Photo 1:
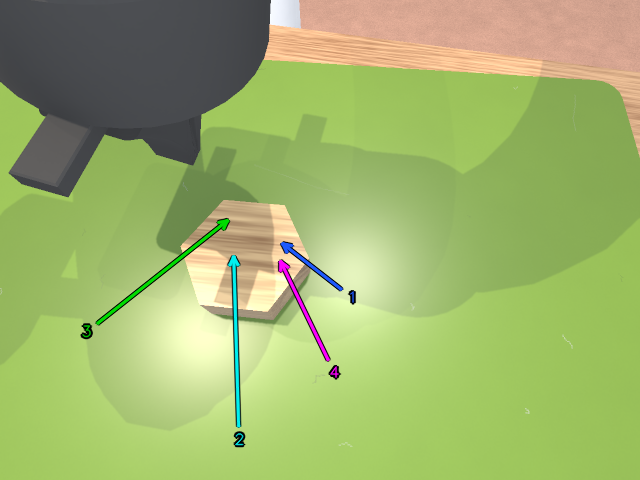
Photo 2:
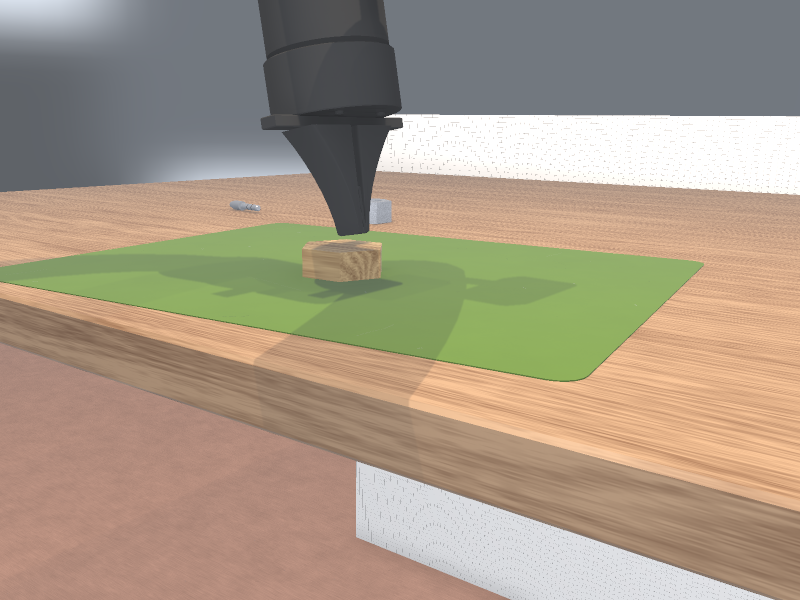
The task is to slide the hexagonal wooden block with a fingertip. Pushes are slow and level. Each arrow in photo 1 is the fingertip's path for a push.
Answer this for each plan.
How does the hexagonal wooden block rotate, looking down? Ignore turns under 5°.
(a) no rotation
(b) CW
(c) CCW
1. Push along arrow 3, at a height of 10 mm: b
